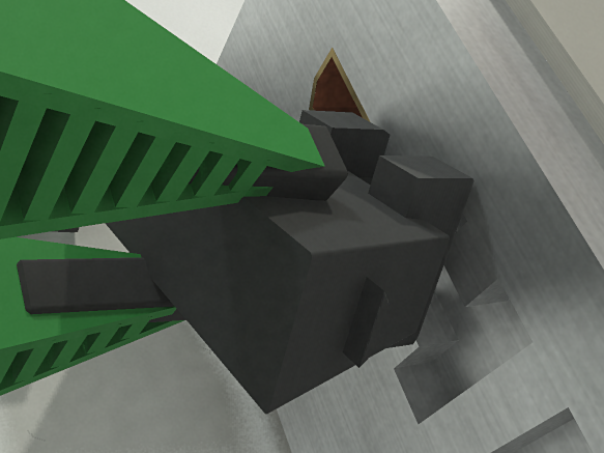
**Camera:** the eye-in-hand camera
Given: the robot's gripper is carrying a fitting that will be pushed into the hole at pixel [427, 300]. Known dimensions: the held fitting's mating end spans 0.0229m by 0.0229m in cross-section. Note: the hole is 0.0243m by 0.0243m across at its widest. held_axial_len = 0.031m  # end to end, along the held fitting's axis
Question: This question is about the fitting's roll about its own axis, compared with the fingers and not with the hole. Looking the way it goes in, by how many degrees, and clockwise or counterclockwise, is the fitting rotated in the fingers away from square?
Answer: It's rotated 29.4° counterclockwise away from square.
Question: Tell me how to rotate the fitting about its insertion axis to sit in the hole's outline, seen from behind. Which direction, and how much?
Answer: Clockwise, 29.3 degrees
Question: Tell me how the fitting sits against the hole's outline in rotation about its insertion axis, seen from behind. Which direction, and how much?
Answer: Counterclockwise, 29.3 degrees
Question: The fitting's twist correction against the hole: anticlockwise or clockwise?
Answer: The twist correction is clockwise.
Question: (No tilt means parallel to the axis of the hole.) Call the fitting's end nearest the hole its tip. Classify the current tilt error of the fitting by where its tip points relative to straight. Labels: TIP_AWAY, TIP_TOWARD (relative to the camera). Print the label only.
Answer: TIP_AWAY
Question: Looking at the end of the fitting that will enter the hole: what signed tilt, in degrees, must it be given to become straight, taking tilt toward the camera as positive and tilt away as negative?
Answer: 5.6°
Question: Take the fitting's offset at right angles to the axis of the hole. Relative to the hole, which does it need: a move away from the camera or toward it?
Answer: toward
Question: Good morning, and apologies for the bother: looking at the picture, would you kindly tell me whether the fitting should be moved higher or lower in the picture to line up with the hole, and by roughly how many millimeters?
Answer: Lower, by 10.5 mm
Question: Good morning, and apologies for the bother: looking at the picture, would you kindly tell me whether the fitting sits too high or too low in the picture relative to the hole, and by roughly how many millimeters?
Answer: Too high, by 10.5 mm
